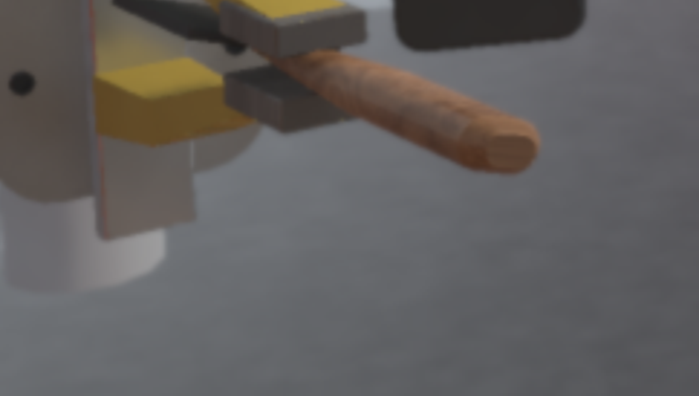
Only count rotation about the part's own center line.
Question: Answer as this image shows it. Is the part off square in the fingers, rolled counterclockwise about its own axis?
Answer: no

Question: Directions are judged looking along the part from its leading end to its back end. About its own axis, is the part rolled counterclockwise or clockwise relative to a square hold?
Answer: clockwise

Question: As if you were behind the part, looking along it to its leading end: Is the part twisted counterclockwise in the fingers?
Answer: yes

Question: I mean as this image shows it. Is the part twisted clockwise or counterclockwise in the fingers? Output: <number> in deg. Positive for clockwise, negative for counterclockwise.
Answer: 18
